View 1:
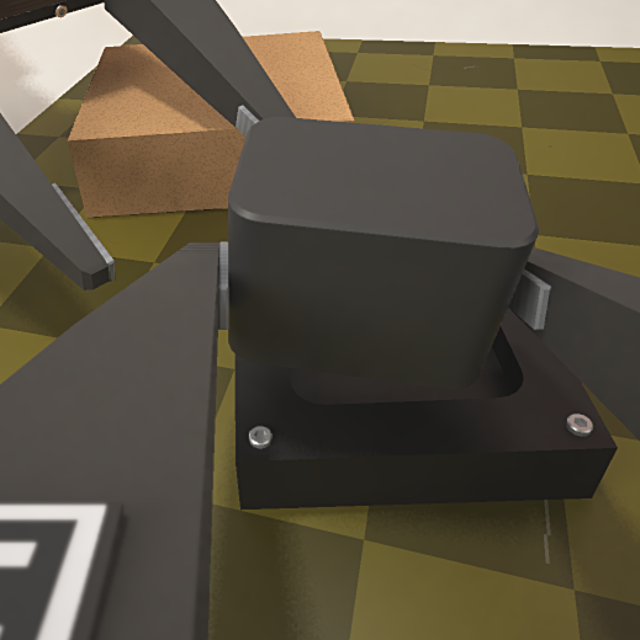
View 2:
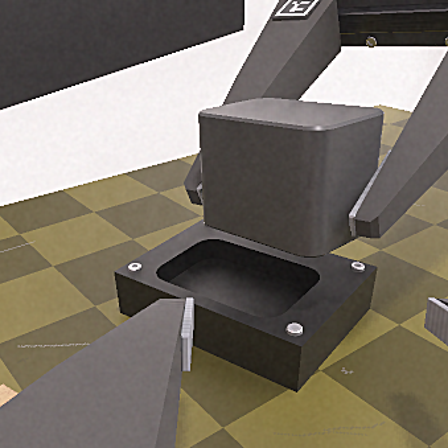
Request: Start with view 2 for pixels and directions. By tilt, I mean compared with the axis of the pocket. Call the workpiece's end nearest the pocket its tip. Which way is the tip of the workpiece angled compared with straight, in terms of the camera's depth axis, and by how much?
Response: Toward the camera, 5.0°

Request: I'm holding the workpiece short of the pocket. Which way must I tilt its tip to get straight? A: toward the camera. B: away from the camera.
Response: B

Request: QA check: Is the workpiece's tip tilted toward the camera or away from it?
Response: The tip is tilted 5.0° toward the camera.

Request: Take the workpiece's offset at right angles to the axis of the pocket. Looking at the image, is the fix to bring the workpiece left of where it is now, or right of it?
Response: The fix is to bring it left.

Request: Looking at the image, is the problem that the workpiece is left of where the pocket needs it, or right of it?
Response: It's right of it.

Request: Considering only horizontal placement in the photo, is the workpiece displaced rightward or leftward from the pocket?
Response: It's displaced rightward.

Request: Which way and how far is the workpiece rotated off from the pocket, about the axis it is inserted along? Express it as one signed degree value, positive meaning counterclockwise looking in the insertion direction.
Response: -9.7°

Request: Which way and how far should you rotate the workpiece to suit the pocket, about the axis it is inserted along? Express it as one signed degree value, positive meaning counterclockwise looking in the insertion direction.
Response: +9.7°

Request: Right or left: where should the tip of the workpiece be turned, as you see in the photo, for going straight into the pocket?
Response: left

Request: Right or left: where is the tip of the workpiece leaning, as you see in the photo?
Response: right

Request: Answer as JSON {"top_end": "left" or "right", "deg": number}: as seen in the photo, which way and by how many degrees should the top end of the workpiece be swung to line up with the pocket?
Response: {"top_end": "right", "deg": 1.7}

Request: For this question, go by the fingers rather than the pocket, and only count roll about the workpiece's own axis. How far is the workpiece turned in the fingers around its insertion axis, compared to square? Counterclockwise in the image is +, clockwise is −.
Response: -9.9°

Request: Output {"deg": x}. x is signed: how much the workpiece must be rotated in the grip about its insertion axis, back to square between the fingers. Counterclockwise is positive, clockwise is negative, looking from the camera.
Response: {"deg": 9.9}
